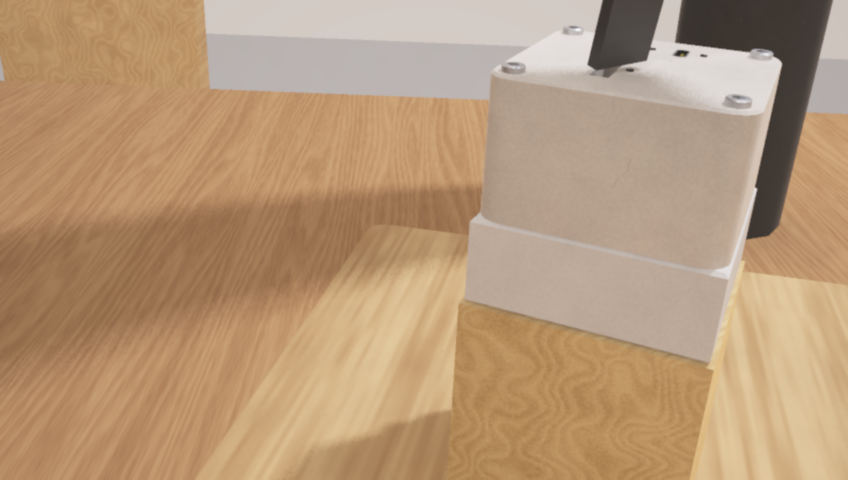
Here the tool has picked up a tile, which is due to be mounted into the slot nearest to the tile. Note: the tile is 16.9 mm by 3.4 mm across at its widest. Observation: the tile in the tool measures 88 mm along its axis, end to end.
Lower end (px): (617,63)
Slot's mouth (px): (606,67)
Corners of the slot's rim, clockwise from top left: (586,74), (605,58), (624,61), (606,77)
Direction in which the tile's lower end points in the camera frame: [-0.11, 0.81, 0.58]
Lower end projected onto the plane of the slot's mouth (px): (616,71)
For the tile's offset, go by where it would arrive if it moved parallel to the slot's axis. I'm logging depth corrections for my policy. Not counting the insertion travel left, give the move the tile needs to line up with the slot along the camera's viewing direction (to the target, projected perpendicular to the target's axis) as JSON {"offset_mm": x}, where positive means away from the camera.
{"offset_mm": 2.7}
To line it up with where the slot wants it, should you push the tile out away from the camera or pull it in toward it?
Push out
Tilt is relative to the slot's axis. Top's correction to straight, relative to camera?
9° away from the camera.
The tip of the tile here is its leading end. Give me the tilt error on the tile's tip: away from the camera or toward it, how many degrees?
Away from the camera, 9°
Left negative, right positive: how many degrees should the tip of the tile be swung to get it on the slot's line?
6°
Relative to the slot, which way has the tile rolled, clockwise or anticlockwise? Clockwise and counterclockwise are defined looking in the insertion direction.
Clockwise
